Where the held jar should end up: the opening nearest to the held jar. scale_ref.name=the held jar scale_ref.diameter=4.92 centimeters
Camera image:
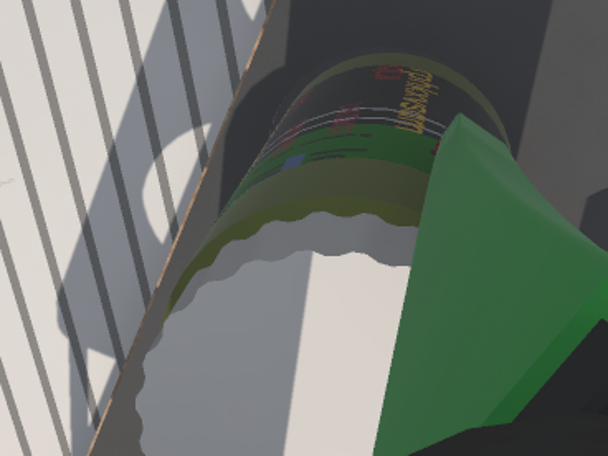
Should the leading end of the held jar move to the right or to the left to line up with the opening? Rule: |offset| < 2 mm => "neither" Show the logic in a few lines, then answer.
Leading end at (394, 169), opening at (387, 168)
Gap along the axis ≈ 0.3 mm
Pushed straight in, it lands at (394, 169)
Its miss has a component of 7.1 px to the right
Scale that way ≈ 4.83 px/mm
Offset = 7.1 / 4.83 = 1.5 mm
Answer: neither

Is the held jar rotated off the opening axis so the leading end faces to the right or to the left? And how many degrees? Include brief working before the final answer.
Leading end at (394, 169)
50 mm back along its center line: (372, 265)
If it were straight, that would be at (374, 266)
The difference has a component of 1.9 px to the left
At about 6.17 px/mm, that's 1.9 / 6.17 = 0.3 mm
Its rear end leans asin(0.3 / 50) = 0° that way
Answer: 0 deg

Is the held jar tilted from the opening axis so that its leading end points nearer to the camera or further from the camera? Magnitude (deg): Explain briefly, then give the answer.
If it were straight, the held jar would be seen about 19° from end-on
It's seen about 19° from end-on
Its rear end leans 19 - 19 = 0°
Answer: 0 deg

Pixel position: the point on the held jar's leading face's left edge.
(287, 144)

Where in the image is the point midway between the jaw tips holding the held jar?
(365, 284)

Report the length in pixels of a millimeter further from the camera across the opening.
4.6

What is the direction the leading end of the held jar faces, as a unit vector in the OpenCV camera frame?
[0.01, -0.43, 0.91]

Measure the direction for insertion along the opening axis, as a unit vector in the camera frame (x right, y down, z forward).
[0.00, -0.43, 0.90]

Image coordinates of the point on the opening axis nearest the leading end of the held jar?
(387, 168)
